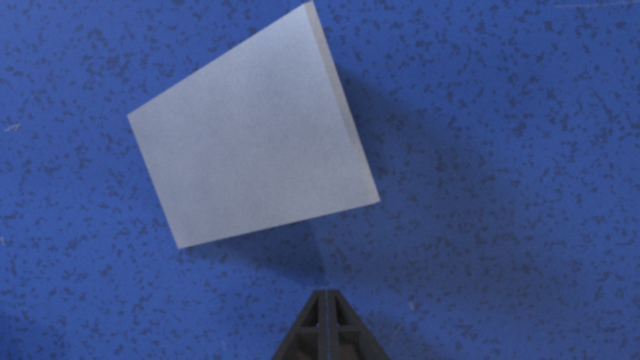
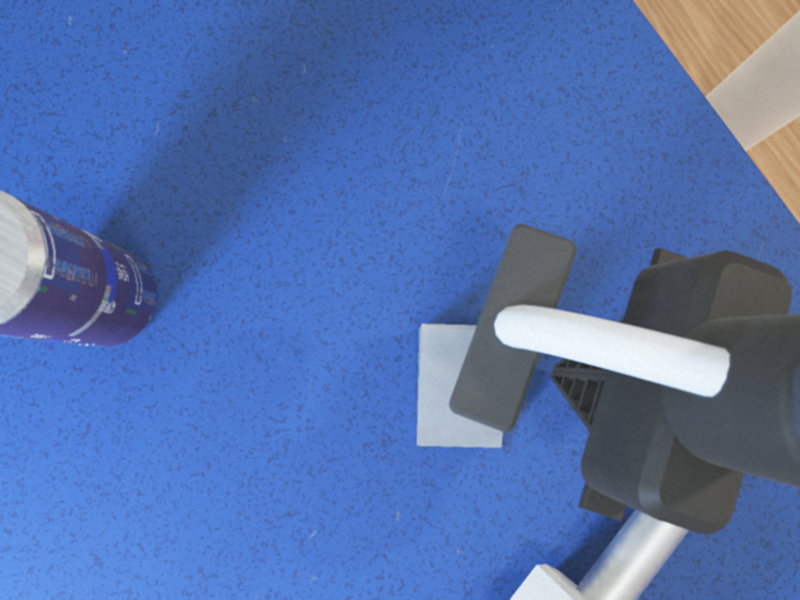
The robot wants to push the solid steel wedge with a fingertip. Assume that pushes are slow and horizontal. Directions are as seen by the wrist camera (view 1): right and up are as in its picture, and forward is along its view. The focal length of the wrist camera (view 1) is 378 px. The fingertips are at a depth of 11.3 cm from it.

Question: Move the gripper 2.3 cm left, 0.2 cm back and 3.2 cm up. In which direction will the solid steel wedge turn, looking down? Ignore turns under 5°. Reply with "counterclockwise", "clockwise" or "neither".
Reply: clockwise
